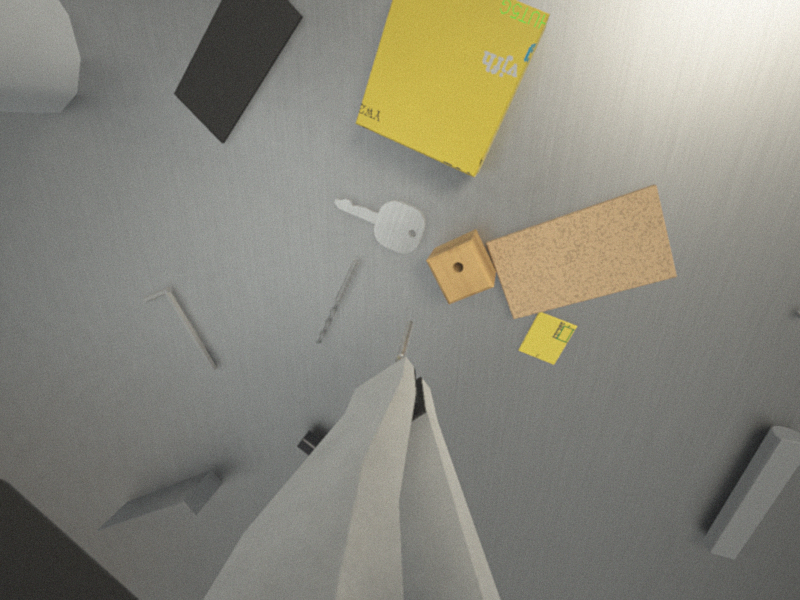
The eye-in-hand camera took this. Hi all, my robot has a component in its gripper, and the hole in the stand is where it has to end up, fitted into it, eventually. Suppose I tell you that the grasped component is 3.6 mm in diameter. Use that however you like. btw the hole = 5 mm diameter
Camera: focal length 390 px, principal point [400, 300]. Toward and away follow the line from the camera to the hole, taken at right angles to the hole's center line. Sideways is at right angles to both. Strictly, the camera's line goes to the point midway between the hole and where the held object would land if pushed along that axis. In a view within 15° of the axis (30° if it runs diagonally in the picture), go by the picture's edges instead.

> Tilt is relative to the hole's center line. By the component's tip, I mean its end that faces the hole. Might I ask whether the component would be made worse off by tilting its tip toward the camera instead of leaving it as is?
Yes
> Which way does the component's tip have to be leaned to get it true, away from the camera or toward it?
Away
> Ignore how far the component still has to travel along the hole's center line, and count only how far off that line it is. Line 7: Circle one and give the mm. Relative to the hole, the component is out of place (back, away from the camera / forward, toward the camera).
Back, away from the camera, 32 mm
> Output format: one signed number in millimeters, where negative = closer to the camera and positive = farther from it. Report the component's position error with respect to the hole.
32
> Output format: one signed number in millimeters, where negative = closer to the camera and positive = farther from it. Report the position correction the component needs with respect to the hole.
-32
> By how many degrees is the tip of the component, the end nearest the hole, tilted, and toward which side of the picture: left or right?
6.8° to the left
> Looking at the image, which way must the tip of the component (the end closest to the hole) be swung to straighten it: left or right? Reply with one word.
right
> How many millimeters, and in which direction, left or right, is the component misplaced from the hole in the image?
9 mm, left
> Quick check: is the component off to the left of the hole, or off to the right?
It's off to the left.
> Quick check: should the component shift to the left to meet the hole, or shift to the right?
It should shift to the right.
